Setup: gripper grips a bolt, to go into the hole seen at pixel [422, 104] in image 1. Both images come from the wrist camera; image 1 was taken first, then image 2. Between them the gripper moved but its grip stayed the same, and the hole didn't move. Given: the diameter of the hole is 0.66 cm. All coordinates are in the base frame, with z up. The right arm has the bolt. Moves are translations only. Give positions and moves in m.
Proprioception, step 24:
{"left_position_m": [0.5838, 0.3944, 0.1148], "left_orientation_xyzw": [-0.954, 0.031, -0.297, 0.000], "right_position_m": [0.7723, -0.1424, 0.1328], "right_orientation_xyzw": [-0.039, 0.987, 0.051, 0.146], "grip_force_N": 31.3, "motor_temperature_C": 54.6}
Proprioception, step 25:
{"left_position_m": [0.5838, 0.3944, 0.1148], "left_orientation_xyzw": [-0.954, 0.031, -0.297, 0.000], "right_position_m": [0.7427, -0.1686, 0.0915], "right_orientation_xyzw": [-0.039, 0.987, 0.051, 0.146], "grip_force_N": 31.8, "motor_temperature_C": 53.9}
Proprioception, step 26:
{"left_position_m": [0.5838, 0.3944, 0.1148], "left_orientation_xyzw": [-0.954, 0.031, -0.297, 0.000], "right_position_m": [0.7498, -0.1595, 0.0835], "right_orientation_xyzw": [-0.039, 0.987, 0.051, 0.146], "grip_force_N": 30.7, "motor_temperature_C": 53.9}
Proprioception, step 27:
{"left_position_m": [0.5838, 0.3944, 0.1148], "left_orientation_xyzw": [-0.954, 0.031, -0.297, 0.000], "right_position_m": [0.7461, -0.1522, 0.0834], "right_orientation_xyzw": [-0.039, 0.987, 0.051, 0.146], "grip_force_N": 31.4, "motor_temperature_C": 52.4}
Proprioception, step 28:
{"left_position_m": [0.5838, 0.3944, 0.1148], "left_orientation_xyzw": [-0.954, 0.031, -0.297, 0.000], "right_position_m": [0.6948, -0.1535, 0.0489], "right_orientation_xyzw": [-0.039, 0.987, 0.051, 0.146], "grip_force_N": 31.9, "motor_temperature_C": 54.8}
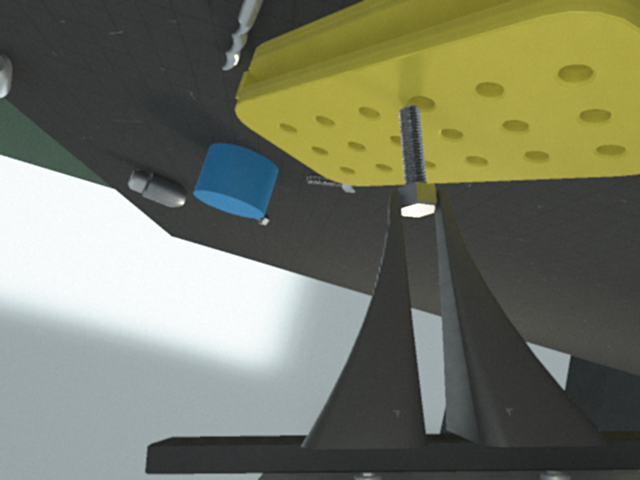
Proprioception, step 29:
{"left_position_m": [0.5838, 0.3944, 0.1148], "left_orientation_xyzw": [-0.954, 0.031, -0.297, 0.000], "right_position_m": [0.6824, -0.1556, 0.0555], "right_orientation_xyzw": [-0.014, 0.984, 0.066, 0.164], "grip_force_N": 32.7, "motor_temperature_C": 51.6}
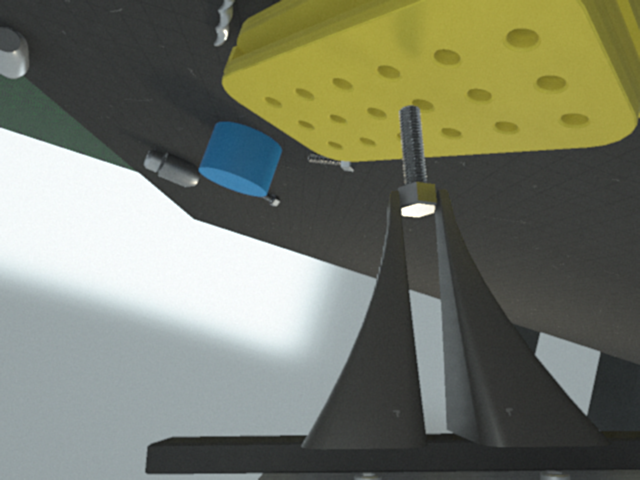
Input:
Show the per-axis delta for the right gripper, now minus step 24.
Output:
[-0.0899, -0.0132, -0.0773]
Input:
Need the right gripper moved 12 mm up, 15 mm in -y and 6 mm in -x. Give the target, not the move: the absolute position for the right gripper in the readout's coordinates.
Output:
[0.6764, -0.1706, 0.0675]
